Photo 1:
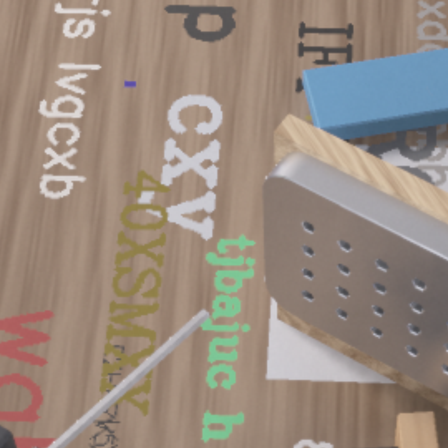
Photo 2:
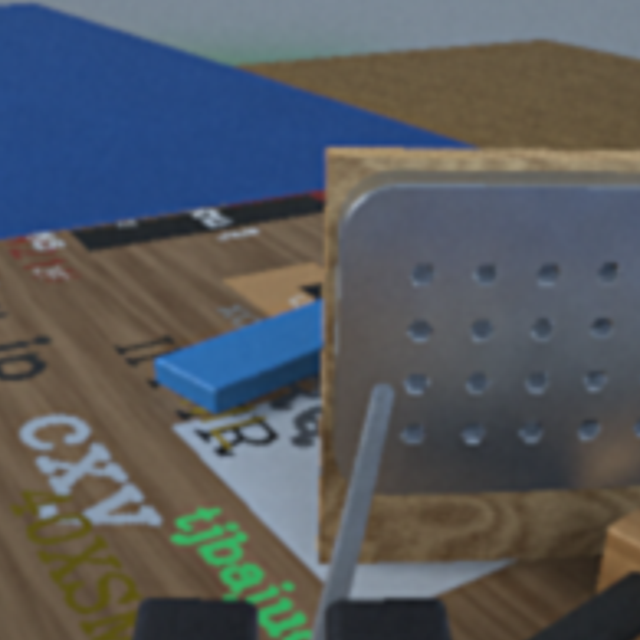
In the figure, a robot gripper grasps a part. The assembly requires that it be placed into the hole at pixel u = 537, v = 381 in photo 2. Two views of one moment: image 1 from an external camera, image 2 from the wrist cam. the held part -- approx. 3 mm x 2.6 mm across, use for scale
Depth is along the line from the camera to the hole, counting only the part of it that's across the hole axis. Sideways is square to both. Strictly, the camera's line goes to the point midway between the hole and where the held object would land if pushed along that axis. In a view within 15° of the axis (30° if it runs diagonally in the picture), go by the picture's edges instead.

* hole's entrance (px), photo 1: x=378, y=310
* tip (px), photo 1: x=206, y=312
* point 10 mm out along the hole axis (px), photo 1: x=358, y=337
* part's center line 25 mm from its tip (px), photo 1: x=135, y=376
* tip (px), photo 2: x=383, y=391
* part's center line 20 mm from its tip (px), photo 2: x=366, y=468
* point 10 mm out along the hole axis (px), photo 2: x=549, y=407
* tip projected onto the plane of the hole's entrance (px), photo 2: x=368, y=301
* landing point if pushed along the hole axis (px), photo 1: x=278, y=223

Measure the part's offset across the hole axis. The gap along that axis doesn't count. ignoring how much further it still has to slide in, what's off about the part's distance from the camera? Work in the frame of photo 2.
it's too close

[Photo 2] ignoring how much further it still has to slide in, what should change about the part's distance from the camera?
make it farther

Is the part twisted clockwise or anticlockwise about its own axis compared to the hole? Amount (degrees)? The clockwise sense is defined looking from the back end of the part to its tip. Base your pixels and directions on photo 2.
Can't tell exactly from this view: somewhere between 37 degrees clockwise and 10 degrees anticlockwise. I'd look again from closer, or from another side.

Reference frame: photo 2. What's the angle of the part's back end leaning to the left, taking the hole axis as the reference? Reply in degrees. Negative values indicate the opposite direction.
11

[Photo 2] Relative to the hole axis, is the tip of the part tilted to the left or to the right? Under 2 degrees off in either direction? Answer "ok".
right
